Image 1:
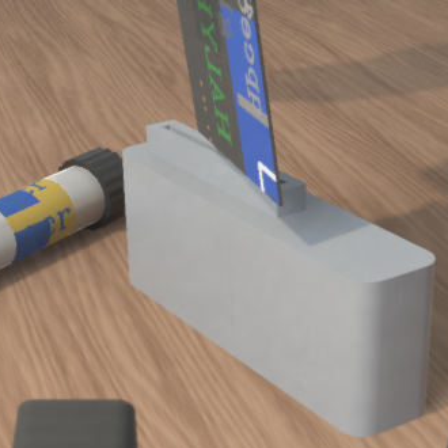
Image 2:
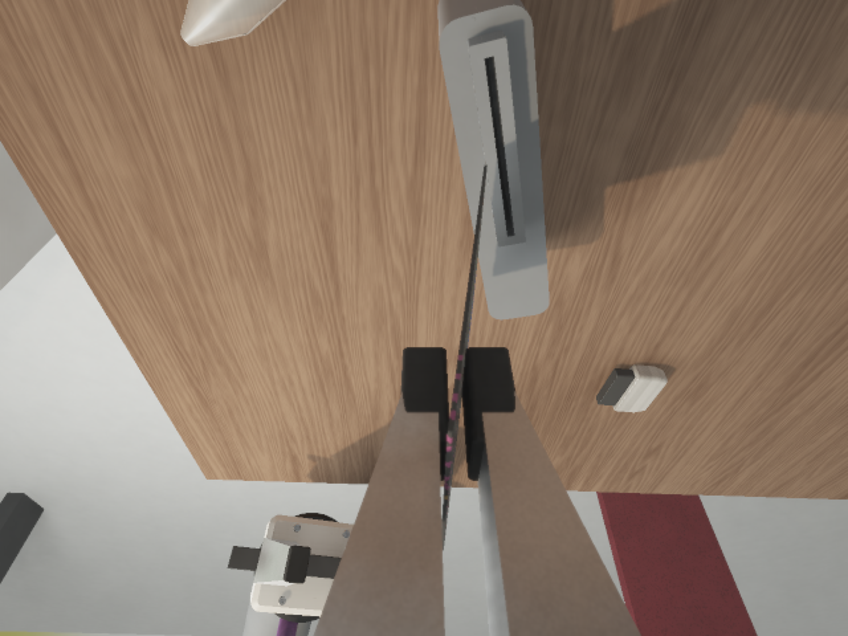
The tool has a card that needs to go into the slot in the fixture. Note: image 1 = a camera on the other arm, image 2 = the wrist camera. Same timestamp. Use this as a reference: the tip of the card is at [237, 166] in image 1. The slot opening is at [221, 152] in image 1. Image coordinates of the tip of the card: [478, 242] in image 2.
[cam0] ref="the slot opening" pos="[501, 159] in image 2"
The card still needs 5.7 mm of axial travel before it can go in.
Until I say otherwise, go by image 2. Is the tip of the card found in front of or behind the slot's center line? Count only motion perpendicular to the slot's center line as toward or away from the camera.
behind
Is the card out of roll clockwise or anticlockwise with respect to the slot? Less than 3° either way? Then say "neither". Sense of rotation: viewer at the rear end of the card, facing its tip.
clockwise
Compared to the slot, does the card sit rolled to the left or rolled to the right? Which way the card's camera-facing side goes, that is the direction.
right
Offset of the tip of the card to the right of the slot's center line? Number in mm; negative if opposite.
-11
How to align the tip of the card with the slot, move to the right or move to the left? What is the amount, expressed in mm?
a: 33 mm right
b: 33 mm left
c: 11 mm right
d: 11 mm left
c
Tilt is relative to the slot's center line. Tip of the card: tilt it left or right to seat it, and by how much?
Left by 8.2°
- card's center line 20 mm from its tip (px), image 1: [225, 88]
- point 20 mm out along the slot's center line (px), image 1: [219, 78]
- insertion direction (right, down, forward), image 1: [0.02, 0.89, 0.46]
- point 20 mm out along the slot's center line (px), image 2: [509, 194]
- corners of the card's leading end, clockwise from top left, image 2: [483, 168], [487, 169], [473, 300], [471, 299]
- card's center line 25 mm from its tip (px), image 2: [471, 294]
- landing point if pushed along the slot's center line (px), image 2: [476, 232]
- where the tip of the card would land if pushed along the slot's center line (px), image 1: [237, 188]
